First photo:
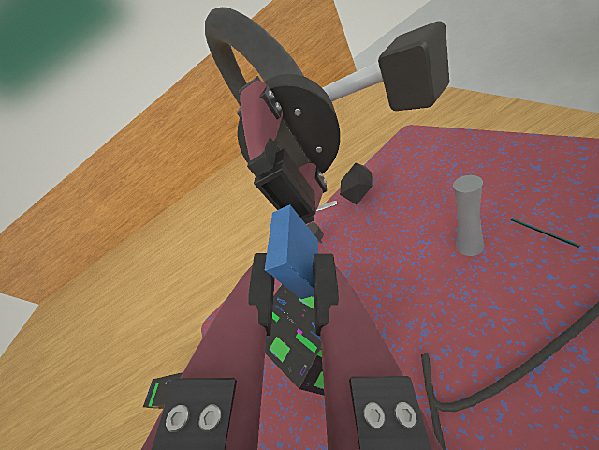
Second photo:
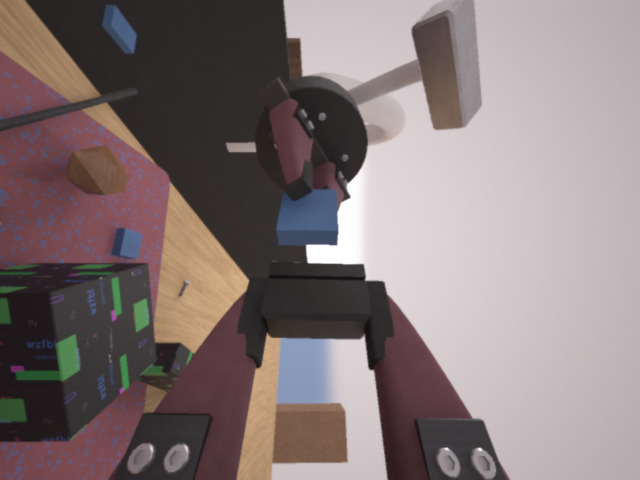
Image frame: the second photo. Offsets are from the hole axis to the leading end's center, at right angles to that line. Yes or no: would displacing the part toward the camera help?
No
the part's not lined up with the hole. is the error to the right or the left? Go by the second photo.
to the left
